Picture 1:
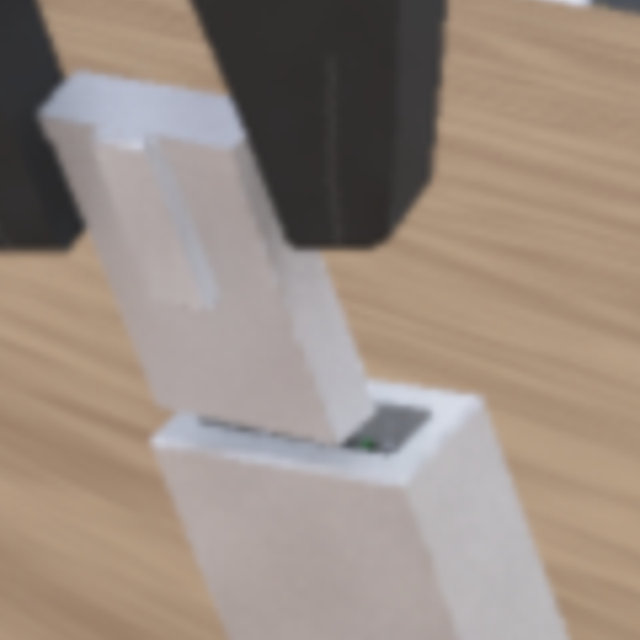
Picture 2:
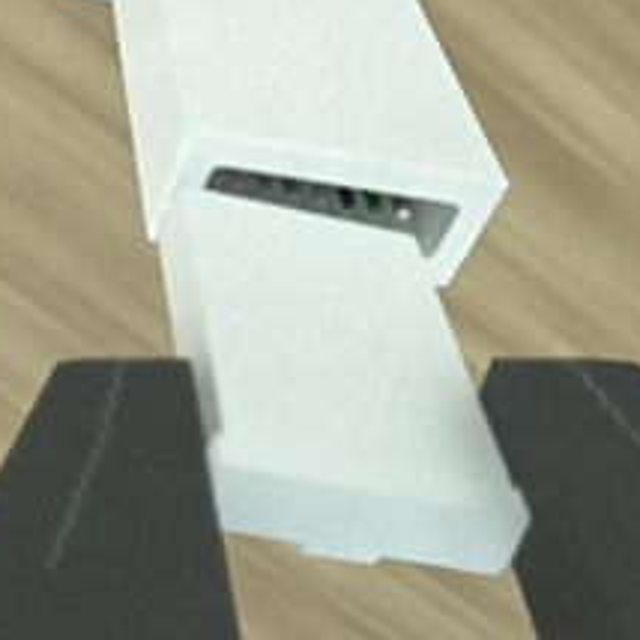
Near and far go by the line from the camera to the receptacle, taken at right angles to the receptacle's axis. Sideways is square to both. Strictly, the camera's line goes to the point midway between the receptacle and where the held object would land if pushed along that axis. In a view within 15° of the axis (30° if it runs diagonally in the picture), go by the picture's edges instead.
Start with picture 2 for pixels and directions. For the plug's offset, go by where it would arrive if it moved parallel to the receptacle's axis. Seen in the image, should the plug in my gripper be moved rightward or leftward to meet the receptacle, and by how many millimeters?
Rightward, 2.9 mm
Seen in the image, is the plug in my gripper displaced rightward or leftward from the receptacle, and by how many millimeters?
Leftward, 2.9 mm
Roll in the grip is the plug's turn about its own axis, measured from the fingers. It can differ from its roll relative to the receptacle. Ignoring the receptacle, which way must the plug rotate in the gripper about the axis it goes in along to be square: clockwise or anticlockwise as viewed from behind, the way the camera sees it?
anticlockwise
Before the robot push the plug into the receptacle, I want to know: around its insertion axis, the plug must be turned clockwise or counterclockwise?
Counterclockwise
